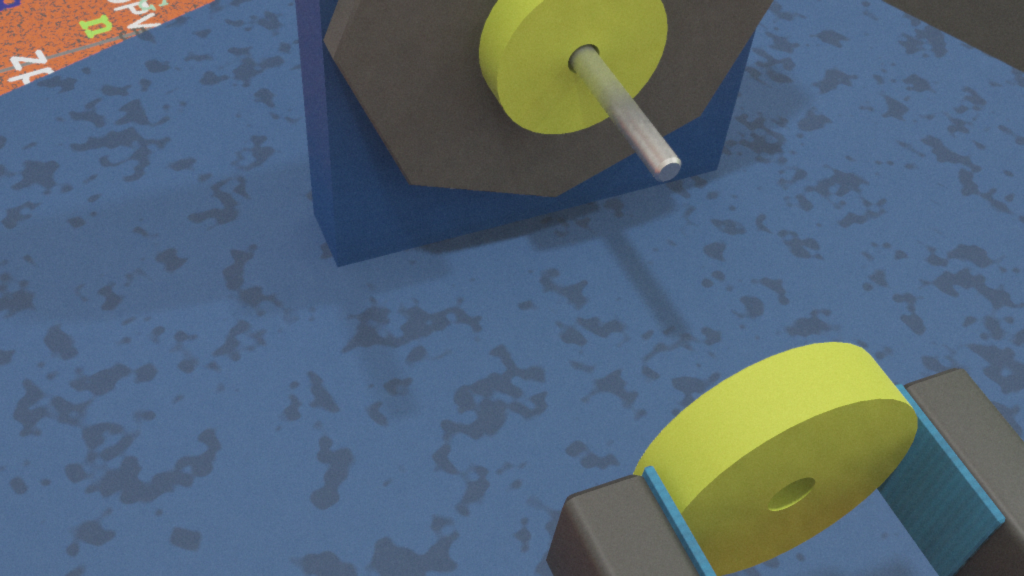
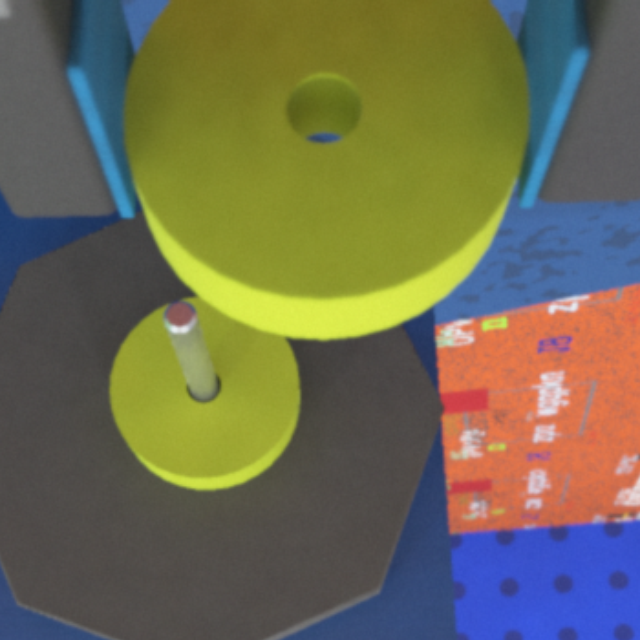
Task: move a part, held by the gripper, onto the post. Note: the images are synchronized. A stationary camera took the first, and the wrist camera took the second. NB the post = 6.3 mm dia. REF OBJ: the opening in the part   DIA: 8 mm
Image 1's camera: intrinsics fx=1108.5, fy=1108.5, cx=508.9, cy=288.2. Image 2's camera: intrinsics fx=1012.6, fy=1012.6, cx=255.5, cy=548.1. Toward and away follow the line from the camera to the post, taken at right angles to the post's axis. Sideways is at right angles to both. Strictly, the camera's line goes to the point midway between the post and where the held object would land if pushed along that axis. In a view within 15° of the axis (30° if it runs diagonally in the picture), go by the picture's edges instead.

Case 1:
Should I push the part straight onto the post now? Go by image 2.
Not yet. Move the part 24.0 mm left and 15.3 mm farther from the camera. Then slide it straight on.
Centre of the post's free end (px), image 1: (669, 171)
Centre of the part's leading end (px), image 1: (752, 436)
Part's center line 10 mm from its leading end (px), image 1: (788, 489)
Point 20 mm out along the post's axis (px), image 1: (719, 237)
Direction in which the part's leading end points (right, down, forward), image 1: [-0.40, -0.70, 0.59]
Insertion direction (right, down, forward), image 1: [-0.40, -0.70, 0.59]
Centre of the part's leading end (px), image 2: (323, 164)
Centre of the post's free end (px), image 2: (179, 315)
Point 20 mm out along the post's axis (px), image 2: (163, 267)
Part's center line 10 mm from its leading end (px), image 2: (324, 113)
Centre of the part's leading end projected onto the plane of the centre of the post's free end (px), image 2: (322, 368)
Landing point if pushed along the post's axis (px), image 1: (561, 154)
